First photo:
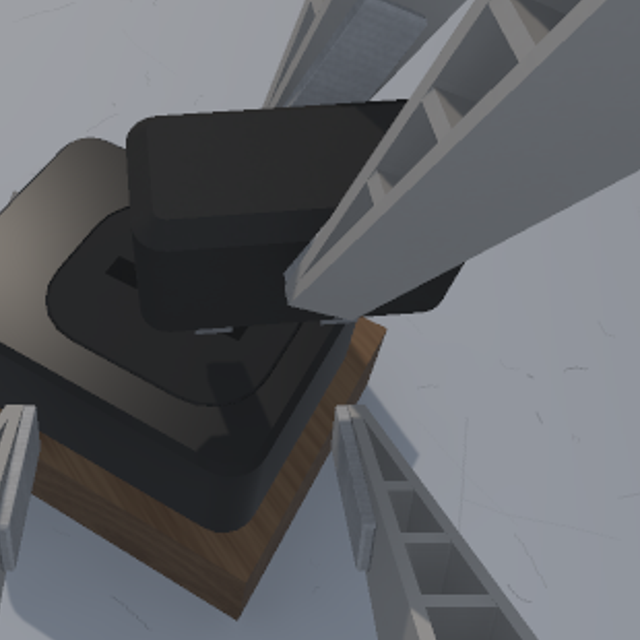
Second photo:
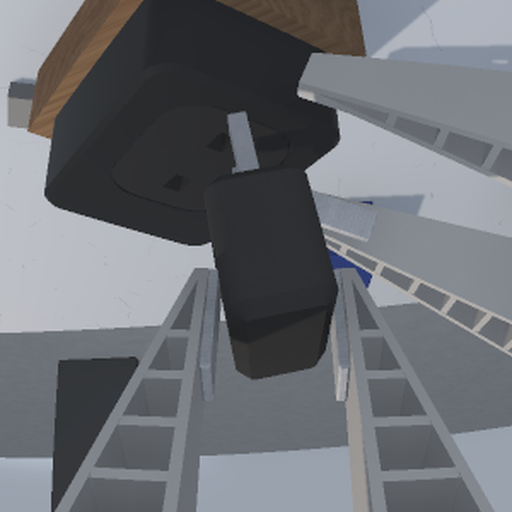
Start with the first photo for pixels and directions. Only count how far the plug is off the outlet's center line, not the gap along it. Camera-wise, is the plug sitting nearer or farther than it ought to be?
nearer
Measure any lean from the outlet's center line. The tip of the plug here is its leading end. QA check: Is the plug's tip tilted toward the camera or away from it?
The tip is tilted 10° away from the camera.
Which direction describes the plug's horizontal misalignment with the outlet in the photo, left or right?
Right
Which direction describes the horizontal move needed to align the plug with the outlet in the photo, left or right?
Left
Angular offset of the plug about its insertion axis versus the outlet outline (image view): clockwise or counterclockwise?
counterclockwise
